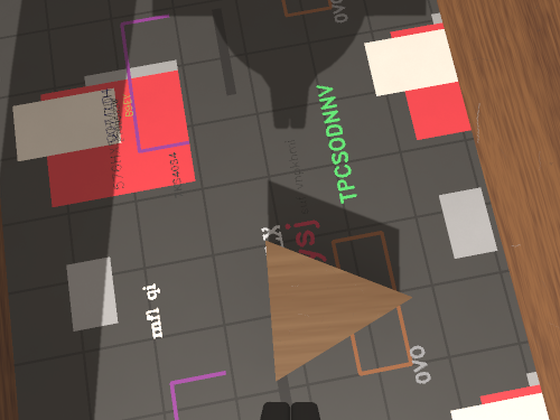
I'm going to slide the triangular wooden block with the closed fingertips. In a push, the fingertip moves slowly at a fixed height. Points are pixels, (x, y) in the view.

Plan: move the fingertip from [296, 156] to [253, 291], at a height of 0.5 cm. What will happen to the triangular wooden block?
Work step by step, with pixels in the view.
In the view, it goes mostly down.
The center of mass is at [316, 304].
The push's line passes left of the center of mass.
Pushing down, left of the center of mass, turns it counterclockwise.
Answer: It slides, and turns counterclockwise by about 55° (seen from above).
